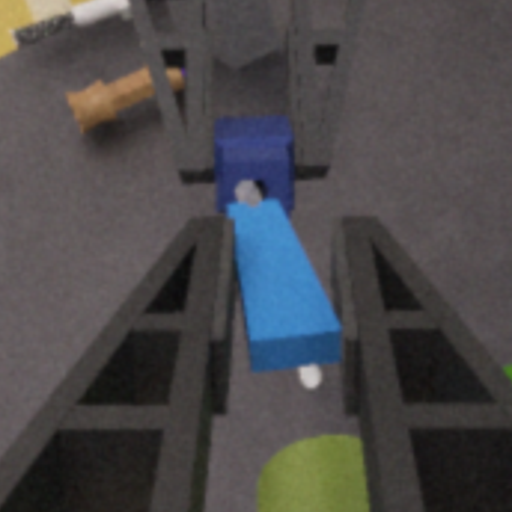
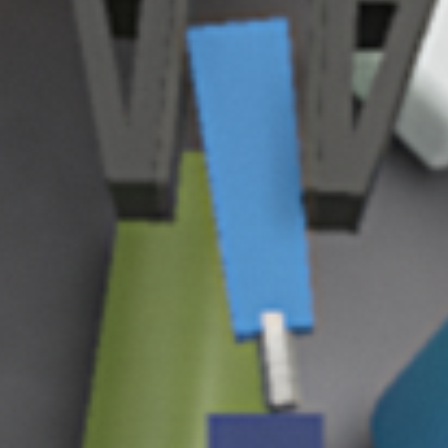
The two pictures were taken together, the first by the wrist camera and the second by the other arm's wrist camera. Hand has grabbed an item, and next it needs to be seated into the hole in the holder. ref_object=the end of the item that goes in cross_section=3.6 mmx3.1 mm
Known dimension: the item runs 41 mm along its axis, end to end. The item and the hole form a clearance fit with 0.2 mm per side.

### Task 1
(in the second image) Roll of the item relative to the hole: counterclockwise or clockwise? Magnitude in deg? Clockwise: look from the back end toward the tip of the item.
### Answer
Unclear from this view: somewhere between 5° clockwise and 27° counterclockwise. A closer look or another angle would help.
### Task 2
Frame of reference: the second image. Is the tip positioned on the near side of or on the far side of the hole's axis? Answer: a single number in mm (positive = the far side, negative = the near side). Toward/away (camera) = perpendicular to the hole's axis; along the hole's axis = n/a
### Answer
-1
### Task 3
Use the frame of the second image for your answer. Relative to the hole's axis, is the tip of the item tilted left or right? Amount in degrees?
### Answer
7° right
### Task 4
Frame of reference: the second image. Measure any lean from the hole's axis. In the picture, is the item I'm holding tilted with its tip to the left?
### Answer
No
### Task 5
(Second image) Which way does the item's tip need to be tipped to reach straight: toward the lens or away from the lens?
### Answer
Away from the lens, by 10°.
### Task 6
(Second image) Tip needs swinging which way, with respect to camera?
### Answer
Away from the camera.
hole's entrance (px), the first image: (256, 191)
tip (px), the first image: (246, 189)
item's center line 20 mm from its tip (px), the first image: (266, 254)
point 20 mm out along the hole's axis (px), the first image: (261, 233)
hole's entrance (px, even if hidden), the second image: (265, 417)
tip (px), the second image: (282, 407)
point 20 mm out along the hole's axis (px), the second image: (265, 211)
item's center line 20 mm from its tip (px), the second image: (259, 213)
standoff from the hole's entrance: 1 mm
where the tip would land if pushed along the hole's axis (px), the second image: (282, 417)
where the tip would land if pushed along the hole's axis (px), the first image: (246, 187)
